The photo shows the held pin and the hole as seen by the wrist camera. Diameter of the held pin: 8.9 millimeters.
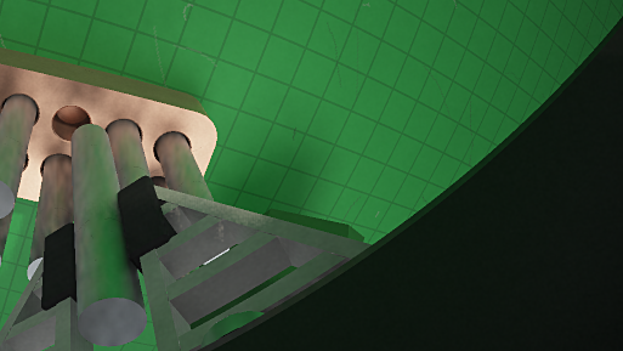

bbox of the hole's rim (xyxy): [52, 106, 90, 141]
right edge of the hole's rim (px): (90, 124)
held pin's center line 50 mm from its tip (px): (107, 281)
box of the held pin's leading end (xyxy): [70, 124, 108, 159]
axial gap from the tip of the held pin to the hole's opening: 17 mm
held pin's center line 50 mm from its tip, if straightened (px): (93, 284)
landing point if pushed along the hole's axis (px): (89, 115)
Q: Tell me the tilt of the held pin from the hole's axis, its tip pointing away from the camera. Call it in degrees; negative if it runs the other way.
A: 1
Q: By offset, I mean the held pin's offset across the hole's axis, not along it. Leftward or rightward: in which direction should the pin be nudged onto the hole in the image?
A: Leftward
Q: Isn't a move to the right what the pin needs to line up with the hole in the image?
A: No
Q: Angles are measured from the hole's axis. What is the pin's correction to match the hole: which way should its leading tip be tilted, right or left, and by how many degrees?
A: Right, 2 degrees
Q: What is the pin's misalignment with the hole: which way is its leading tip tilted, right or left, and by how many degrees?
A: Left, 2 degrees
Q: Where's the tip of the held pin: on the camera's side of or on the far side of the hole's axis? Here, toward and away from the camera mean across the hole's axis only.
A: camera's side
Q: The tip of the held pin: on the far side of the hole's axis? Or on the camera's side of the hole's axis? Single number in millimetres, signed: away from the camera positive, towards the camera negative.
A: -3
